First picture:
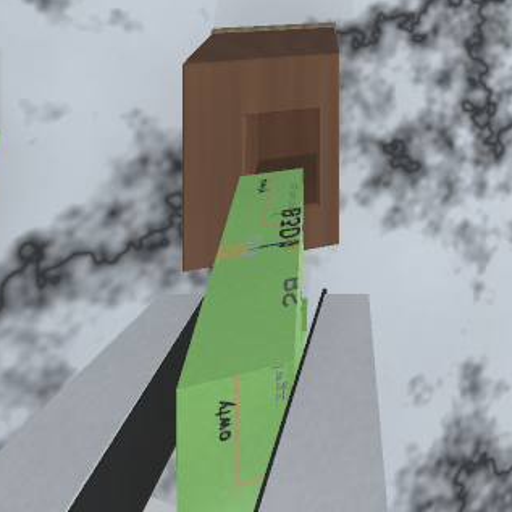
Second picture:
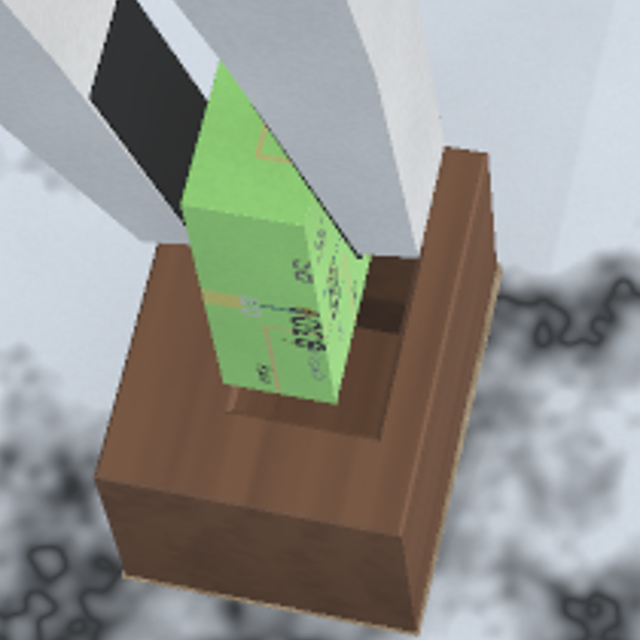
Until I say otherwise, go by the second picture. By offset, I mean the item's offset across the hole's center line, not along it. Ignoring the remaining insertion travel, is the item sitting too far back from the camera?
No.
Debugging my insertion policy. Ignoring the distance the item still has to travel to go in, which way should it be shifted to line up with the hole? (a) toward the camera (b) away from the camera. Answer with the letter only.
b
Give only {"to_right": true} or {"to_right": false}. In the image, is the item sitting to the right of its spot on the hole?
{"to_right": false}
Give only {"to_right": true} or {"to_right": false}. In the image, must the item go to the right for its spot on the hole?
{"to_right": true}
